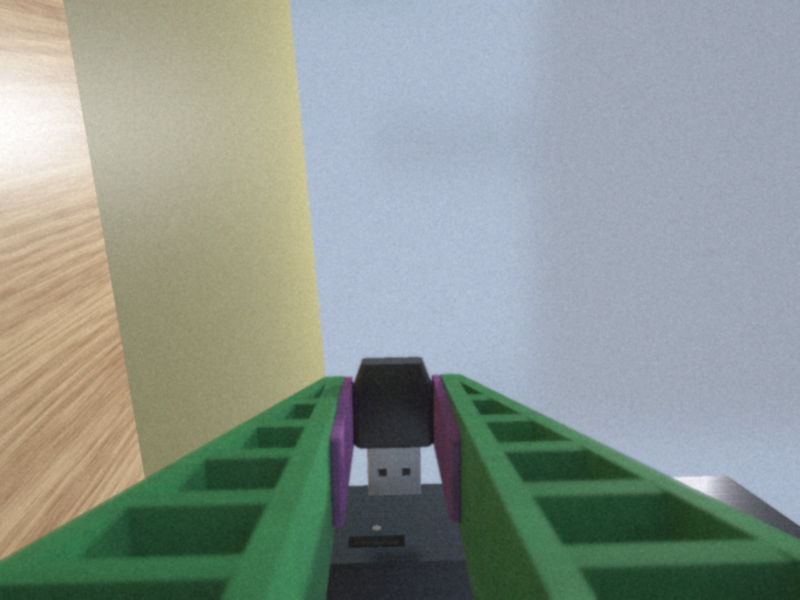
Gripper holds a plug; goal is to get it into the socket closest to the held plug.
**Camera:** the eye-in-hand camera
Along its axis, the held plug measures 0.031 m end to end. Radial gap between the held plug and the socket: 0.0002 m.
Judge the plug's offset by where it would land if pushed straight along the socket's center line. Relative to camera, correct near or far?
Near
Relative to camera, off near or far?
Far
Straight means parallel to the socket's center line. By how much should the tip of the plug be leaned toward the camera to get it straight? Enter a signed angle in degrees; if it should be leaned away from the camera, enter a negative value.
3°
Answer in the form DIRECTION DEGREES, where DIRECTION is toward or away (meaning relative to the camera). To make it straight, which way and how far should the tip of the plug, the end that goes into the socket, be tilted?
toward 3
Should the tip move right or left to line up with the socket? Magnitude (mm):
Left, 4.3 mm
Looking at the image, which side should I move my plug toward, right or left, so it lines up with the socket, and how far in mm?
Left, 4.3 mm
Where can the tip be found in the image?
(394, 491)
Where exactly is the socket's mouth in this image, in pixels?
(376, 541)
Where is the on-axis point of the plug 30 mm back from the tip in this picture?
(392, 364)
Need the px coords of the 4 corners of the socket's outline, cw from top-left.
(348, 536), (404, 534), (405, 546), (347, 548)
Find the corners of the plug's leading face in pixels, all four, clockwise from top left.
(368, 487), (420, 485), (421, 495), (368, 496)
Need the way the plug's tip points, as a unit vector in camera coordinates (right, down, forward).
[0.01, 0.99, 0.15]
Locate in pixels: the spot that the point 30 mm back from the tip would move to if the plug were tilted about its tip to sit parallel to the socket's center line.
(392, 362)
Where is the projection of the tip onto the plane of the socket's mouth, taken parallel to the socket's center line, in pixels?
(395, 524)
